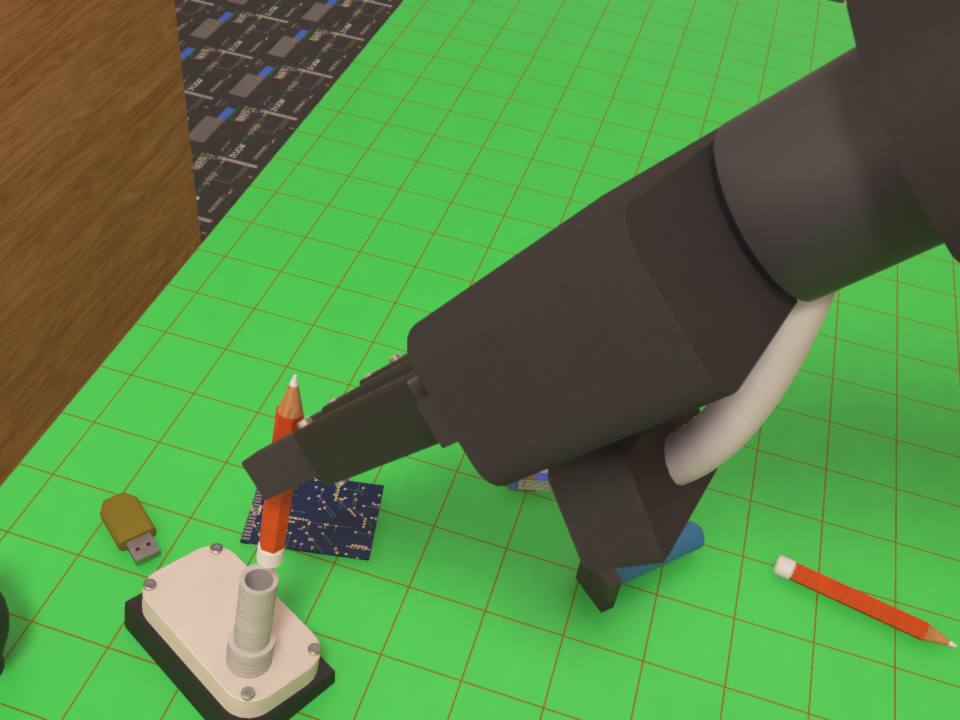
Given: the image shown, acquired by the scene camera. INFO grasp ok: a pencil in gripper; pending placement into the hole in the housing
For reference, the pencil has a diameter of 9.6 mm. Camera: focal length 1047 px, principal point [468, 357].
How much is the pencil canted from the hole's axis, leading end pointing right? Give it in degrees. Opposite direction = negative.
-0.2

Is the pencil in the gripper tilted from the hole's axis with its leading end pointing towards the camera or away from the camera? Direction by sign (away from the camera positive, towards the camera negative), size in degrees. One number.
-0.5

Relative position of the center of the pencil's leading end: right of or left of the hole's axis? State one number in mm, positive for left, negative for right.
-3

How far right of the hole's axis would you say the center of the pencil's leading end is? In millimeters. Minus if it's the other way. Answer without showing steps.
3

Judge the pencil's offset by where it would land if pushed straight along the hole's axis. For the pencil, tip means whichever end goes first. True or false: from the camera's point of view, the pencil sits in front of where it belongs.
True

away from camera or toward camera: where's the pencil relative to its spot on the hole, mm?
toward camera, 5 mm
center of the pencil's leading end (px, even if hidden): [269, 560]
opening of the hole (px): [259, 578]
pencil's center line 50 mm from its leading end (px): [283, 460]
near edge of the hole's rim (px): [257, 589]
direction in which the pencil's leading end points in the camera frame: [-0.20, 0.78, 0.59]
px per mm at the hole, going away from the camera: 2.1
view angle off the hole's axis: 40.0 degrees
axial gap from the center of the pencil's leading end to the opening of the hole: 16 mm
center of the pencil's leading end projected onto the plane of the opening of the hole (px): [265, 588]
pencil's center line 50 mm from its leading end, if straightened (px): [282, 460]
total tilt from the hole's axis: 0.6 degrees
